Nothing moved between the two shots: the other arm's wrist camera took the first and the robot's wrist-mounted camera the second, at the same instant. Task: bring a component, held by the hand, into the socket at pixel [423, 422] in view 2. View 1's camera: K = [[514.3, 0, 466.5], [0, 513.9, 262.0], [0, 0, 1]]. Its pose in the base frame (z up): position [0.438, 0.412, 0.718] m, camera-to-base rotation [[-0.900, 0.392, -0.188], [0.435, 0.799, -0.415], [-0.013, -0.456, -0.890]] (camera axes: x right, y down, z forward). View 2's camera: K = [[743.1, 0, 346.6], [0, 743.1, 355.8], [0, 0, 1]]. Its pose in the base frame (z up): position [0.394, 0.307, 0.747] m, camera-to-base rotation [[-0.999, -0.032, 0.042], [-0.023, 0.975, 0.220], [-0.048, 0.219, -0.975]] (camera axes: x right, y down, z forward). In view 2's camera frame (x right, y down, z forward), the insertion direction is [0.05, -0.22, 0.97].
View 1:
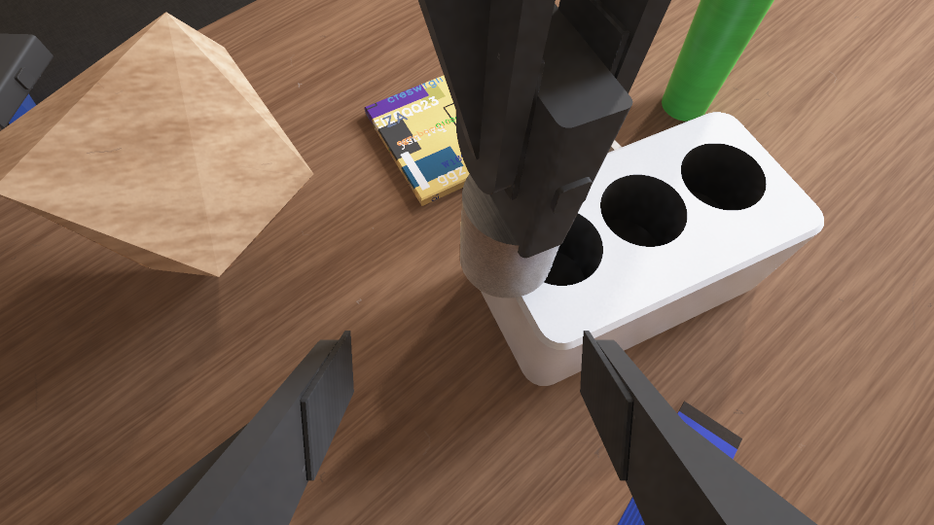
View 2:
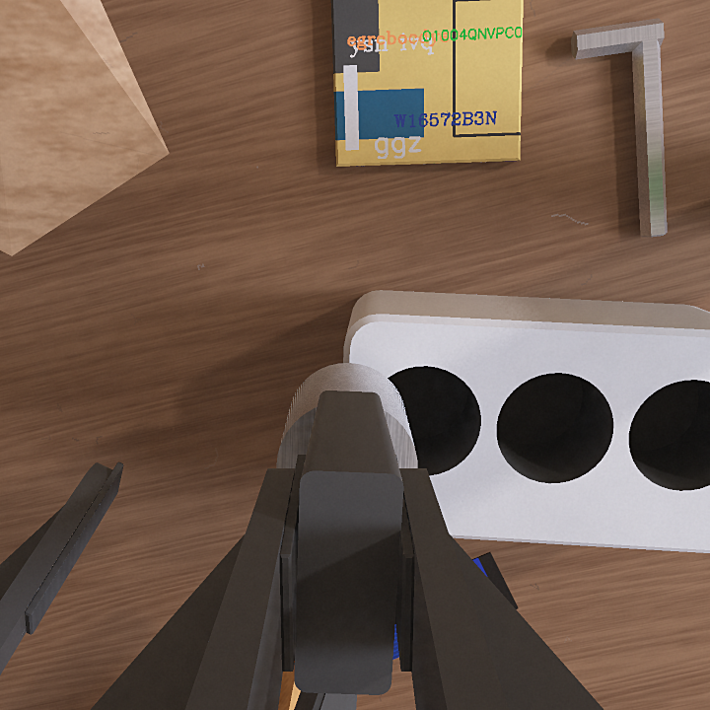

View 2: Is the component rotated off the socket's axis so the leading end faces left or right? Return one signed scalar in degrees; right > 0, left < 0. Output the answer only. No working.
-3
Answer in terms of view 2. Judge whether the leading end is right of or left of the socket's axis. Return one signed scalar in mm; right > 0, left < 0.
-16.9
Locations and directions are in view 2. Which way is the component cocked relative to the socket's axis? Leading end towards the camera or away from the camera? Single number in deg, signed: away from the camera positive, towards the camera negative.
-1
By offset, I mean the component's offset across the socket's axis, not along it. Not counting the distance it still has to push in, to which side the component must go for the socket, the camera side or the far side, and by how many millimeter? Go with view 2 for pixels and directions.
To the far side, 2.2 mm.
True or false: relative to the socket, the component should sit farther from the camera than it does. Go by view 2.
True
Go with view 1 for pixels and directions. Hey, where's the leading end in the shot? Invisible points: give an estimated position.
[505, 258]
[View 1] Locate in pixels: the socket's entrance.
[558, 245]
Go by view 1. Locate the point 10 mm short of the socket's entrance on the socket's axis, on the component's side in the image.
[563, 227]
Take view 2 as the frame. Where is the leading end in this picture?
[347, 418]
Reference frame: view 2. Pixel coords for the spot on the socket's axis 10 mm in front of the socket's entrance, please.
[425, 436]
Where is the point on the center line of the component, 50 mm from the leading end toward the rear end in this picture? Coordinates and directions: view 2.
[347, 518]
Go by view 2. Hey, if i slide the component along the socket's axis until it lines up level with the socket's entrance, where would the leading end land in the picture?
[347, 412]
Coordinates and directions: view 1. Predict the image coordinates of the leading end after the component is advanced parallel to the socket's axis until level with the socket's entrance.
[504, 264]
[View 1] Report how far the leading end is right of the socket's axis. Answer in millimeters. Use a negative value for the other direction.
-14.0
